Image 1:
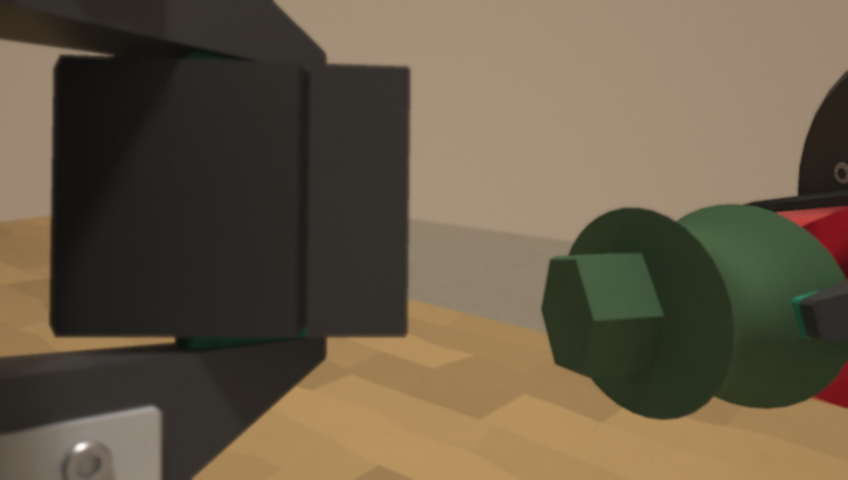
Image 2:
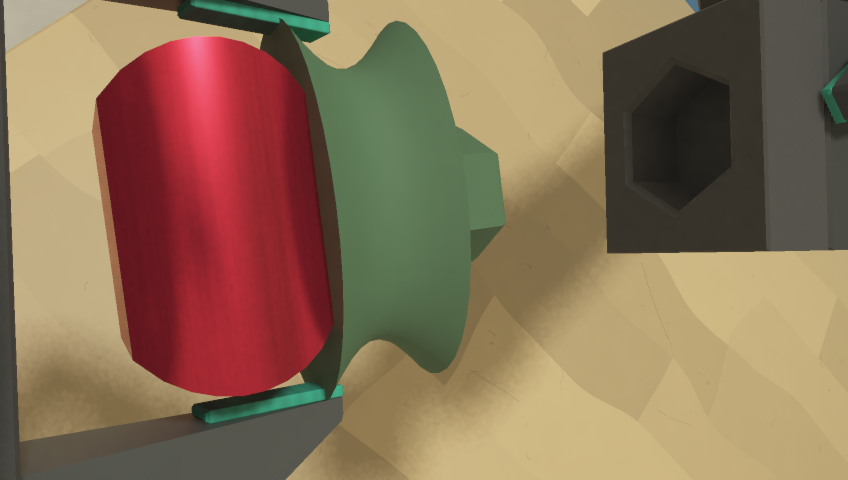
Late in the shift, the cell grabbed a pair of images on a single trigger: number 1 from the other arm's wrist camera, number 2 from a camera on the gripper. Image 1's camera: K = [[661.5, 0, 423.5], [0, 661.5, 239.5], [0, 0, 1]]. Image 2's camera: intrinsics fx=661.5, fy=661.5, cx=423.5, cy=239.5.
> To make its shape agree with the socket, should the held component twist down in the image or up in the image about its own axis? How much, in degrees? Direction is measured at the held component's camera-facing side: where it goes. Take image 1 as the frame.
1° down
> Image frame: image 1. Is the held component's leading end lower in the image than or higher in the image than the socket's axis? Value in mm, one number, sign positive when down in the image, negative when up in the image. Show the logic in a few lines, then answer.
Tip at (564, 314), socket at (401, 209)
Gap along the axis ≈ 29.3 mm
Pushed straight in, it lands at (397, 314)
Its miss has a component of 104.2 px down in the image
Scale that way ≈ 6.04 px/mm
Offset = 104.2 / 6.04 = 17.3 mm
=> 17.3
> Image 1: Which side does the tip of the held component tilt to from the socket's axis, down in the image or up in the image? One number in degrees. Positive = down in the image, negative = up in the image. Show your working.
Tip at (564, 314)
30 mm back along its center line: (716, 304)
If it were straight, that would be at (728, 314)
The difference has a component of 9.4 px up in the image
At about 5.5 px/mm, that's 9.4 / 5.5 = 1.7 mm
Its tail end leans asin(1.7 / 30) = 3° that way, so its tip points down in the image
=> 3
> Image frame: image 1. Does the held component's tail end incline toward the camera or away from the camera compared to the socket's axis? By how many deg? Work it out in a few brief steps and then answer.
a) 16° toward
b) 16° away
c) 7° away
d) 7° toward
Tip at (564, 314)
30 mm back along its center line: (716, 304)
If it were straight, that would be at (728, 314)
The difference has a component of 10.6 px away from the camera
At about 2.96 px/mm, that's 10.6 / 2.96 = 3.6 mm
Its tail end leans asin(3.6 / 30) = 7° that way, so its tip points toward the camera
=> c
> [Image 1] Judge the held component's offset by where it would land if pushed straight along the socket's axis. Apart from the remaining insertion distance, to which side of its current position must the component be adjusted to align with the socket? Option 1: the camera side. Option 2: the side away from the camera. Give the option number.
1
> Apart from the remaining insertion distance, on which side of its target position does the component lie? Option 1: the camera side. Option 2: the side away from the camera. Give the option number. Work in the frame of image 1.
2
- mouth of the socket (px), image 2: (672, 137)
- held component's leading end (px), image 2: (470, 193)
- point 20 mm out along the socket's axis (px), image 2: (575, 129)
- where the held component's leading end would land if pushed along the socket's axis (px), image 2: (604, 196)
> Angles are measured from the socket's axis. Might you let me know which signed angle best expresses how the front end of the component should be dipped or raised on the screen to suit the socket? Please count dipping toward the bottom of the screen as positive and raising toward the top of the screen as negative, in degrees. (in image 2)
+6°
